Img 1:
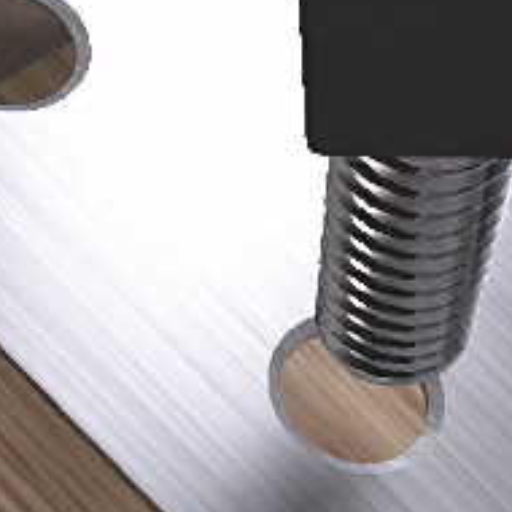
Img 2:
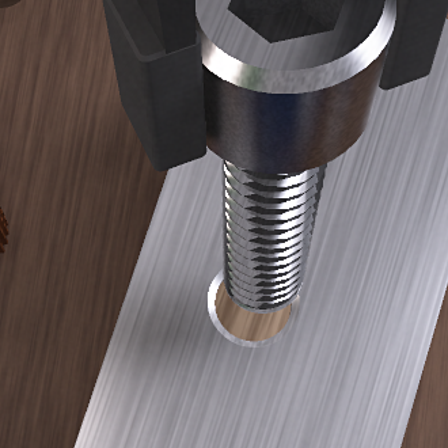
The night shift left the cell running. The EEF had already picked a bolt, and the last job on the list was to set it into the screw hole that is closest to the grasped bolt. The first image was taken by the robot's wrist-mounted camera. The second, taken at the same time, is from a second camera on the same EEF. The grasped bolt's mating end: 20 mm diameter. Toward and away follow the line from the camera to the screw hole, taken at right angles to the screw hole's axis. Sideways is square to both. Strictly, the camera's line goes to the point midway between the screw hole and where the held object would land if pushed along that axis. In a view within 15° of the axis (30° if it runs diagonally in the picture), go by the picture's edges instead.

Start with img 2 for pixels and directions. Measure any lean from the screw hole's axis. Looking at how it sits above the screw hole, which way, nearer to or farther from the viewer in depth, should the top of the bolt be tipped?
Toward the viewer

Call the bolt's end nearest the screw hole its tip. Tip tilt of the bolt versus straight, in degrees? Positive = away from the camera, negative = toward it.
-8.2°

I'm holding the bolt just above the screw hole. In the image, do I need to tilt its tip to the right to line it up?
No

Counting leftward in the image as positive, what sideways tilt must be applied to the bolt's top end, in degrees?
-9.6°
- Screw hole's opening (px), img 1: (357, 390)
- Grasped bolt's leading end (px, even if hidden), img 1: (393, 322)
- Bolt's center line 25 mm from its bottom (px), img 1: (417, 184)
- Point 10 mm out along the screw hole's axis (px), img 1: (380, 349)
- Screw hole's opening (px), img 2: (253, 302)
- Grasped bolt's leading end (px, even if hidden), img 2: (263, 280)
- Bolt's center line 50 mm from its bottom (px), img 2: (277, 125)
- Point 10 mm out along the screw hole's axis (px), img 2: (259, 289)
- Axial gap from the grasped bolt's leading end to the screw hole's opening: 0.0158 m
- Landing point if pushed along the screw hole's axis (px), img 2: (254, 301)
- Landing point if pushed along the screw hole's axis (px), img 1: (356, 389)
